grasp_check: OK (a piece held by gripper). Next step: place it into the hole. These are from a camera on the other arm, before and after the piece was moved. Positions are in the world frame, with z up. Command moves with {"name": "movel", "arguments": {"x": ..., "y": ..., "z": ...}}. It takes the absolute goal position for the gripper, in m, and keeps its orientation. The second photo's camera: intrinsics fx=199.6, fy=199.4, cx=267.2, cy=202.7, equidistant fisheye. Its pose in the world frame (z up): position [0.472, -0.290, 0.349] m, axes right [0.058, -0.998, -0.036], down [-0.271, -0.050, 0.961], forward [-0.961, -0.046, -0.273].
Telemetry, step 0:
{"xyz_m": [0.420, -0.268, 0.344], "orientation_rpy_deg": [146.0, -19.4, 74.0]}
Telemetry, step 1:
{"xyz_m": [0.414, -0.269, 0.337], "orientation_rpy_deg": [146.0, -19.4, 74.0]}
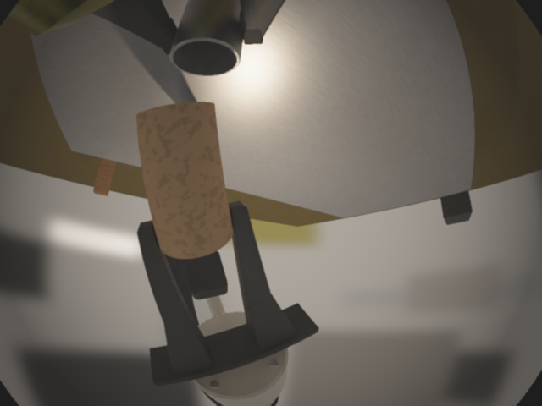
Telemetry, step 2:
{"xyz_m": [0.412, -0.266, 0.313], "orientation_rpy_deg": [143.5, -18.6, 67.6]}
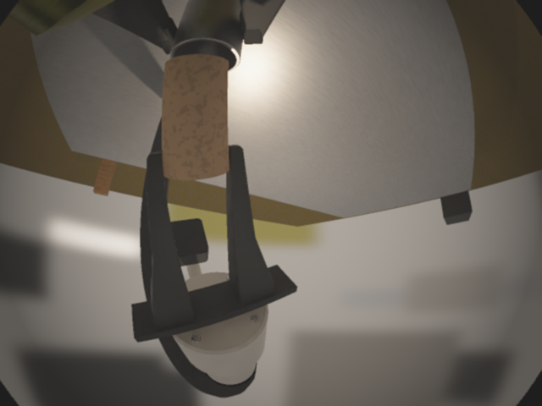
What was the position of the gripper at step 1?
[0.414, -0.269, 0.337]
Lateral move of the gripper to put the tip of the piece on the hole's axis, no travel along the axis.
{"name": "movel", "arguments": {"x": 0.409, "y": -0.267, "z": 0.312}}
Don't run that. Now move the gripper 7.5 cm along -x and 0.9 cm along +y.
{"name": "movel", "arguments": {"x": 0.337, "y": -0.257, "z": 0.313}}
